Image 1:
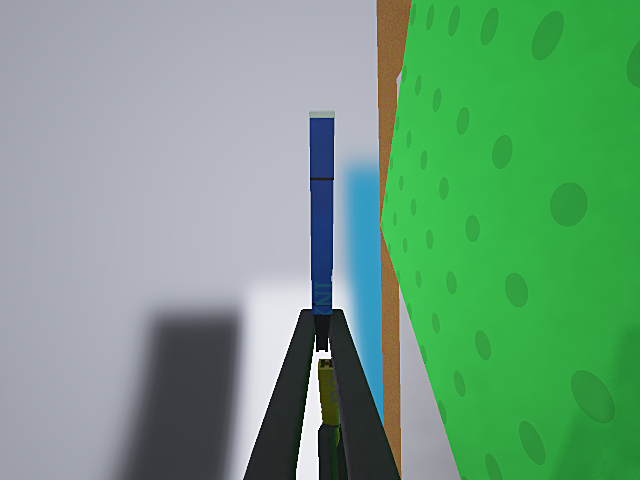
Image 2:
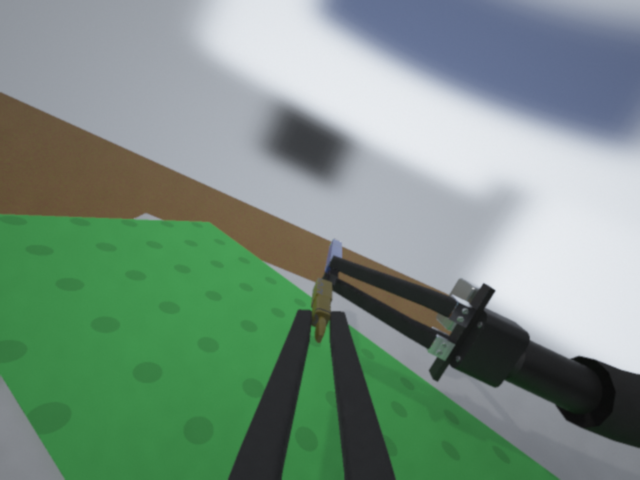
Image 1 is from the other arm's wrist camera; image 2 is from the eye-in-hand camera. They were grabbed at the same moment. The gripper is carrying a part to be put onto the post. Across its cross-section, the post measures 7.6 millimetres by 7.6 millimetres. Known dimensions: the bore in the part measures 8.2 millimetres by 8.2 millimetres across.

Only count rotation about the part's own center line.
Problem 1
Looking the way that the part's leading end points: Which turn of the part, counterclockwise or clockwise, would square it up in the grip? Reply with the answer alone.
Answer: Counterclockwise
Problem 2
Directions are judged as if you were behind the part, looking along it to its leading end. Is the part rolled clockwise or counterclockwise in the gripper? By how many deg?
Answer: 19 deg clockwise
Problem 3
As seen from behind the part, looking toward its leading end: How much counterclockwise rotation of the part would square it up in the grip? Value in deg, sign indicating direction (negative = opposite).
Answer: +19
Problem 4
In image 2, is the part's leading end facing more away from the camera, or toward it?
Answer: Away
